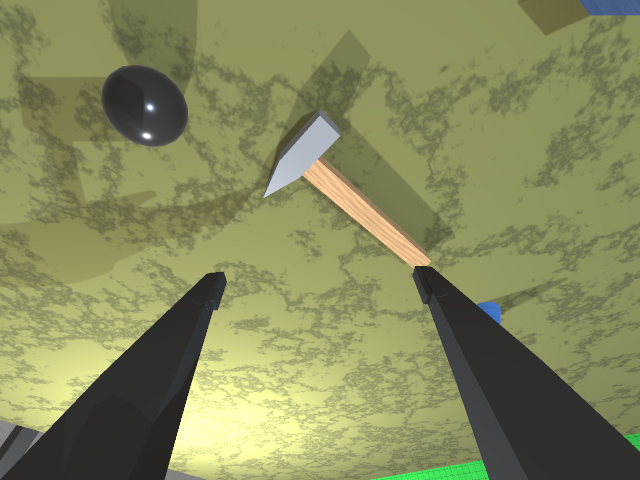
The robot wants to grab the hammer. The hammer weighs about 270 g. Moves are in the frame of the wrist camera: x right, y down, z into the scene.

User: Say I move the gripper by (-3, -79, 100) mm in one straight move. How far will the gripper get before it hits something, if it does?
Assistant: All the way

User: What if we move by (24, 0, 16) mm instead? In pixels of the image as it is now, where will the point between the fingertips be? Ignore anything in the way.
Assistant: (371, 269)

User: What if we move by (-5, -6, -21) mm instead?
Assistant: (305, 262)
